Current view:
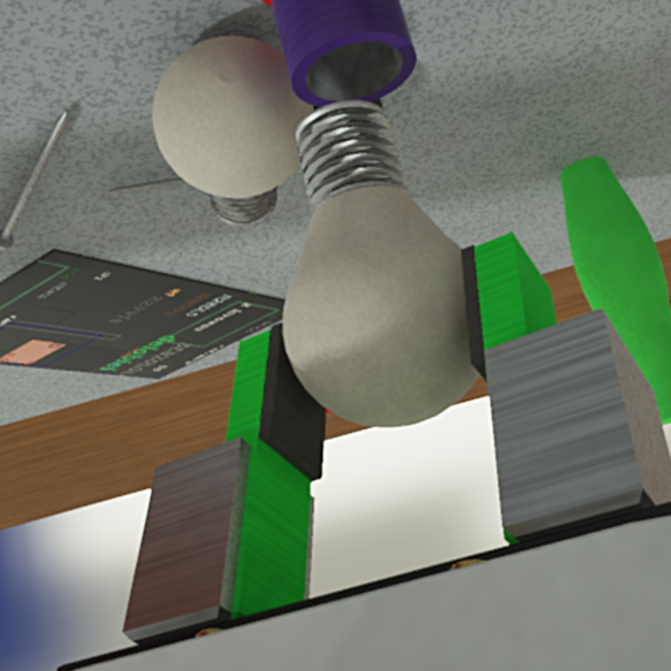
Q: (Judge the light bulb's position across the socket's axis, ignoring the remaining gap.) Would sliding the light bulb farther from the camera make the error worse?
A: Yes

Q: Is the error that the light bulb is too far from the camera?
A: Yes

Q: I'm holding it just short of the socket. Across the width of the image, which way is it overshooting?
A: To the left.

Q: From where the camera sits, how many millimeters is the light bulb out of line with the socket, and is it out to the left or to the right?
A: 4.7 mm, to the left
